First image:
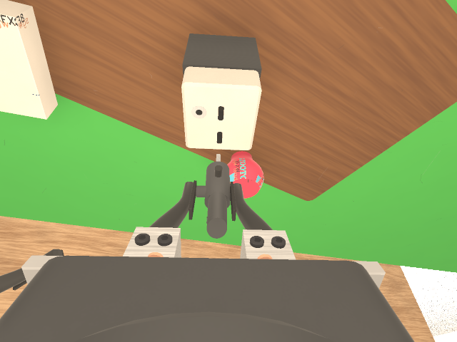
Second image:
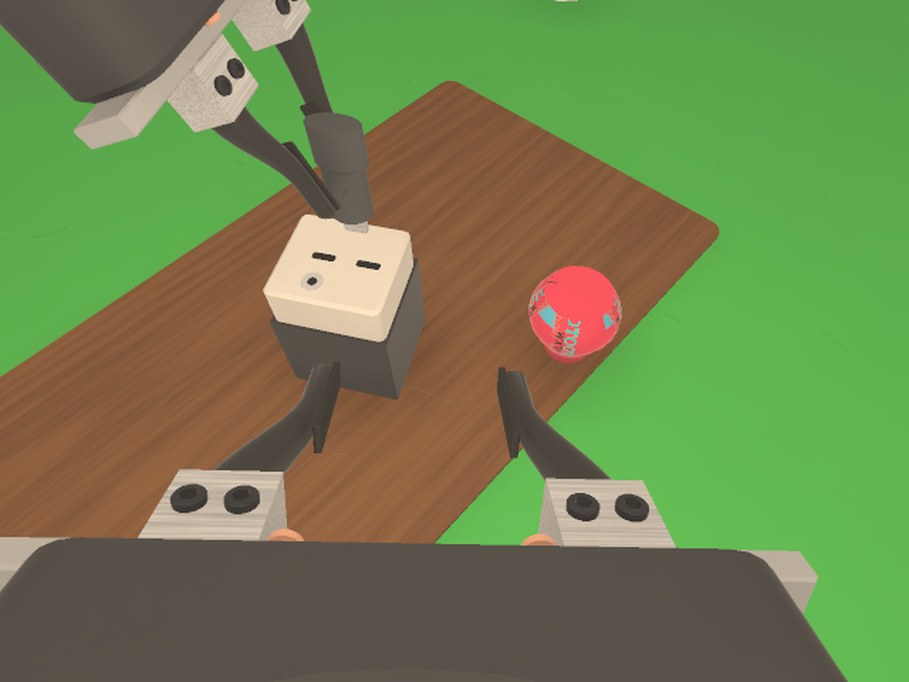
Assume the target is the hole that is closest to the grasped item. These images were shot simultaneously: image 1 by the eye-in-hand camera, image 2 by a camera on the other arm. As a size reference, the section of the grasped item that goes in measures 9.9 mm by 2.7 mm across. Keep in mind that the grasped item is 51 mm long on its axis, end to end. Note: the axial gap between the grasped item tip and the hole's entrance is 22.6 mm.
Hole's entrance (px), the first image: [219, 137]
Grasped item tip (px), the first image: [218, 159]
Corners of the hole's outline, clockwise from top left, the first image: [217, 131], [222, 131], [221, 143], [216, 143]
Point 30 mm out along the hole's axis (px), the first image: [219, 168]
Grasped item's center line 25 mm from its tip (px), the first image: [217, 189]
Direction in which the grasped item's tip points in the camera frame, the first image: [-0.01, -0.73, 0.68]
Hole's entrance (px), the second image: [368, 265]
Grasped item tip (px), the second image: [357, 229]
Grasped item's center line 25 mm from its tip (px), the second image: [346, 182]
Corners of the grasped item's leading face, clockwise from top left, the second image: [347, 225], [369, 229], [367, 233], [344, 229]
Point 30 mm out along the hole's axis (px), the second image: [357, 215]
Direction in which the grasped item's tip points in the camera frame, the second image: [0.03, 0.55, 0.84]
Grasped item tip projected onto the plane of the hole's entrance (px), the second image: [365, 265]
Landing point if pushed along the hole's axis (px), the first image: [218, 136]
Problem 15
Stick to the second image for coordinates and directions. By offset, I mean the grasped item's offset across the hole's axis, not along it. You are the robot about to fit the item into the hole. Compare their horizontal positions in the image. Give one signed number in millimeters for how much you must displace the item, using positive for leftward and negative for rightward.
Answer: -1 mm
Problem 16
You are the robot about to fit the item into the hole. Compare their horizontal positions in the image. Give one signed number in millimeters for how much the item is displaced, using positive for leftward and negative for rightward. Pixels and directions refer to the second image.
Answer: +1 mm
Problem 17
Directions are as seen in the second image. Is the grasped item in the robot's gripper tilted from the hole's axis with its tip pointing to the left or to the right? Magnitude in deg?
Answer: 0 deg
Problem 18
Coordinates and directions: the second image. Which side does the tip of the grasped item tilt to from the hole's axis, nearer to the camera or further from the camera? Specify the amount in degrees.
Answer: 0 deg
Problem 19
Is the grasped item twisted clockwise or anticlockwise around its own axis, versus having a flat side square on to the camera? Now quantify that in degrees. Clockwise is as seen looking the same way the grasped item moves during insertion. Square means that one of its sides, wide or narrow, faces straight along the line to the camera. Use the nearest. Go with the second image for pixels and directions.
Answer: 29 deg clockwise
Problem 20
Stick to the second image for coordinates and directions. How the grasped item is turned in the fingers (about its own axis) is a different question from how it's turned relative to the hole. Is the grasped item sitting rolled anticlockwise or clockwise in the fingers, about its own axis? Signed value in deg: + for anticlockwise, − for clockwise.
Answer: 0
